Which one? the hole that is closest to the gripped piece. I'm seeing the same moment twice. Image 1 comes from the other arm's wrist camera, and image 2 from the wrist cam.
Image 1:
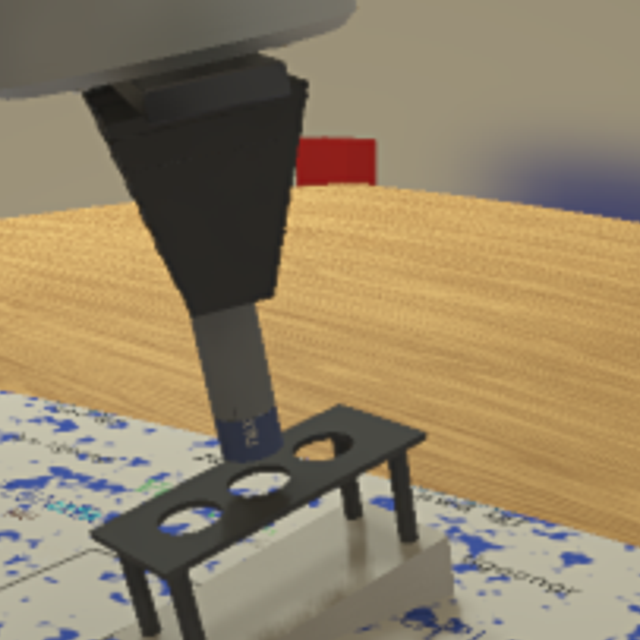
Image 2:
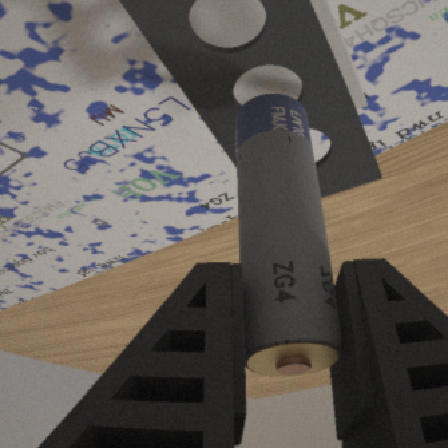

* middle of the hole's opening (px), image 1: (258, 479)
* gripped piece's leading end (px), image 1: (252, 449)
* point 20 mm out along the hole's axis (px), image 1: (241, 400)
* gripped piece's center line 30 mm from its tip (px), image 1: (226, 325)
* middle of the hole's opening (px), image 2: (268, 93)
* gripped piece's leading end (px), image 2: (270, 119)
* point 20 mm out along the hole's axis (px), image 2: (275, 163)
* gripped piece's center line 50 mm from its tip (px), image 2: (293, 361)
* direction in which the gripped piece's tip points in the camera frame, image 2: [0.00, -0.69, 0.73]
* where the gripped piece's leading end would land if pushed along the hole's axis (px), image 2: (268, 94)
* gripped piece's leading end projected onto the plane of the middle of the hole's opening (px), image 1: (259, 479)
